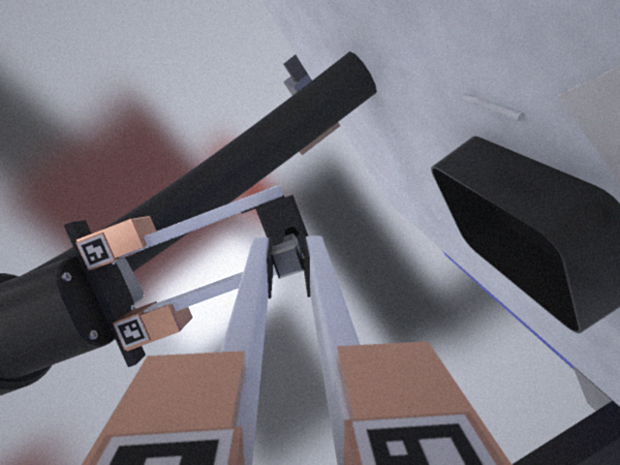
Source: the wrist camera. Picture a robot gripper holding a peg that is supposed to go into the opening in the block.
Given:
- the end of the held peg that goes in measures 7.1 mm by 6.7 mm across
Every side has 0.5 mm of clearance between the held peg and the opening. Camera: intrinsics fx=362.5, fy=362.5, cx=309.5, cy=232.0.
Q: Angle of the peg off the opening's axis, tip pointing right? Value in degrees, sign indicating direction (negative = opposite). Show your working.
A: Tip at x=290, y=240
30 mm back along its center line: x=288, y=252
If it were straight, that would be at x=289, y=249
The difference has a component of 1.1 px left
At about 2.41 px/mm, that's 1.1 / 2.41 = 0.5 mm
Its rear end leans asin(0.5 / 30) = 1° that way, so its tip points right
Final answer: 1
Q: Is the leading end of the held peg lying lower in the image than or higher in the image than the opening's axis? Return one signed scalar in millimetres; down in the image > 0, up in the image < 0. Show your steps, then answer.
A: Tip at x=290, y=240, opening at x=291, y=233
Gap along the axis ≈ 11.1 mm
Pushed straight in, it lands at x=291, y=237
Its miss has a component of 4.0 px down in the image
Scale that way ≈ 1.88 px/mm
Offset = 4.0 / 1.88 = 2.1 mm
Final answer: 2.1
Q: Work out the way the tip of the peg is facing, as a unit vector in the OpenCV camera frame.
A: [-0.03, -0.14, 0.99]
